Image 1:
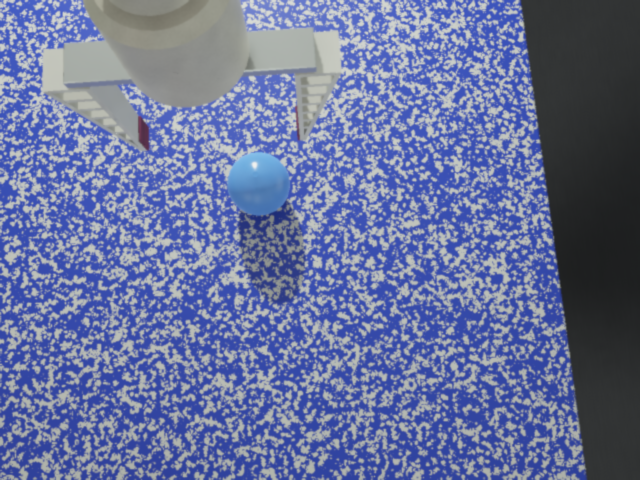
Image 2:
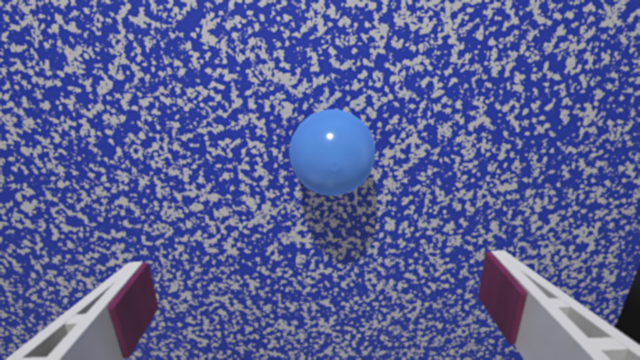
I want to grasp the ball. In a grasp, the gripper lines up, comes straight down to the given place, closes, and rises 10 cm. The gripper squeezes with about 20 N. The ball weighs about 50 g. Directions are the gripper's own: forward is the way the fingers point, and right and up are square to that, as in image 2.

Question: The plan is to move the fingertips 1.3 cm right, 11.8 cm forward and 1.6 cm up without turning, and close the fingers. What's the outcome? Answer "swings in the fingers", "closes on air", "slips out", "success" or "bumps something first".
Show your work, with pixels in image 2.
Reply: Open fingertips: (254, 136) and (414, 132)
Their height above the table: 3.2 cm
Way in: clear.
The fingers overlap it by 2.1 cm from their tips.
Width at the pads: 5.1 cm
Once gripped, the pads press on it about 20° from head-on.
Weight: about 50 g
Center of mass: (332, 152), 1.3 cm horizontally from the middle of where it's gripped
The pads can hold that.
Answer: success
